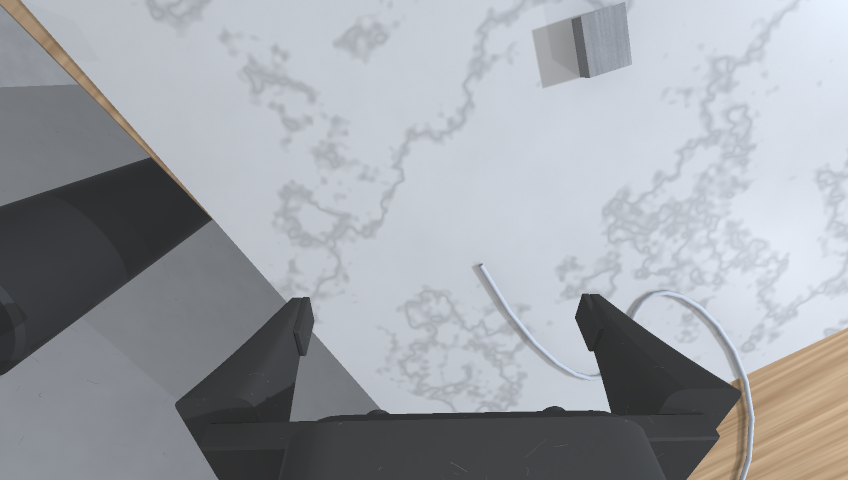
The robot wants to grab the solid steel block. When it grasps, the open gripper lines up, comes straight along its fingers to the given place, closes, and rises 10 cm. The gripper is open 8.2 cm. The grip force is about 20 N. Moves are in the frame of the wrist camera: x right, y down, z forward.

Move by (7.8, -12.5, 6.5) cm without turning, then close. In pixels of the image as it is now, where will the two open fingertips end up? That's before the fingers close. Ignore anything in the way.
(520, 13) and (696, 14)

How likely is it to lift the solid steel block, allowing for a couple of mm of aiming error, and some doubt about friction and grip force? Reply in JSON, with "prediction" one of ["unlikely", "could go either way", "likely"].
{"prediction": "could go either way"}

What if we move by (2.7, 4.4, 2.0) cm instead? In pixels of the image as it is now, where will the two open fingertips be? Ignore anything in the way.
(402, 422) and (632, 418)

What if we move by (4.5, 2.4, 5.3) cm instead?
(448, 343) and (637, 340)

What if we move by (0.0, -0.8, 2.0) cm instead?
(327, 277) and (557, 274)

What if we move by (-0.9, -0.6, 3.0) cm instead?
(310, 279) and (526, 277)
